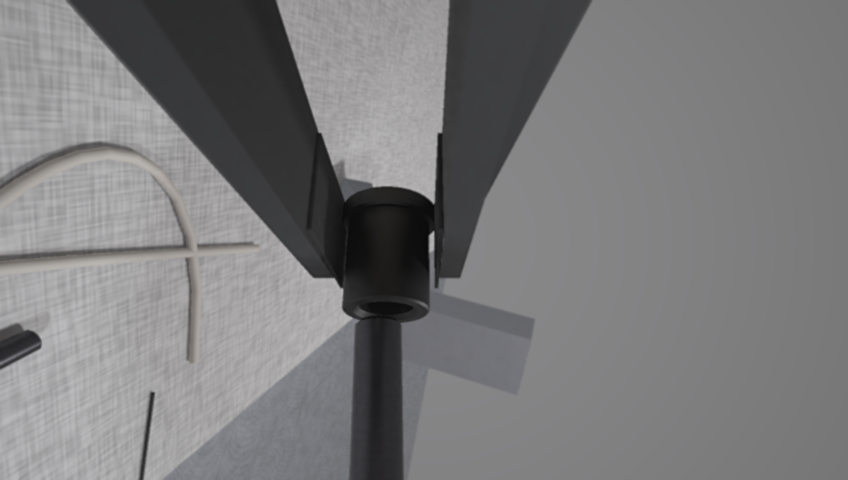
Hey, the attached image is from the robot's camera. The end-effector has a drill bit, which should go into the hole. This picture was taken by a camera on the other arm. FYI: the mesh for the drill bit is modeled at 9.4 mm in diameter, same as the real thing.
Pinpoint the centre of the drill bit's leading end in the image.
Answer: (378, 321)

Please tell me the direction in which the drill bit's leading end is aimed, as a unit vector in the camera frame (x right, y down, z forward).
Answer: [-0.04, -0.87, 0.49]

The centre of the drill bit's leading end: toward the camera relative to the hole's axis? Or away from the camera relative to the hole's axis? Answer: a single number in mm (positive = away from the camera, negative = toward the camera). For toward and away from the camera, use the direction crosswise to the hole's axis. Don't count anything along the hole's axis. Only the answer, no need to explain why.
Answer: -1.0

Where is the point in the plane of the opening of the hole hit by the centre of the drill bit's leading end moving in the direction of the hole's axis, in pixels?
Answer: (378, 310)

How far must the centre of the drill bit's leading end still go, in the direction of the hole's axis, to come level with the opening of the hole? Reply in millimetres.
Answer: 2.4 mm

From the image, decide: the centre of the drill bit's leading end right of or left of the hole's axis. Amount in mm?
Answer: Left, 1.5 mm

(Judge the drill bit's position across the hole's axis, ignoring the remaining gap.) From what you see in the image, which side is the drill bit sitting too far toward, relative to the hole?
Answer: The left

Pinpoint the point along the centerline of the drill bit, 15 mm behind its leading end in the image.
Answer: (377, 399)

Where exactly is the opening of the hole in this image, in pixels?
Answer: (386, 311)

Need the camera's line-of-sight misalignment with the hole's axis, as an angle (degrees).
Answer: 73°

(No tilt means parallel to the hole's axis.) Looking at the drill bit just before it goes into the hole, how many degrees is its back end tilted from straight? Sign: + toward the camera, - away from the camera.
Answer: +3°

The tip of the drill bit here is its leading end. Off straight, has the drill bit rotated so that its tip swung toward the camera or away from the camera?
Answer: Away from the camera

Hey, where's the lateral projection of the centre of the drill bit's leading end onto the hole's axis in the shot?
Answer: (385, 323)
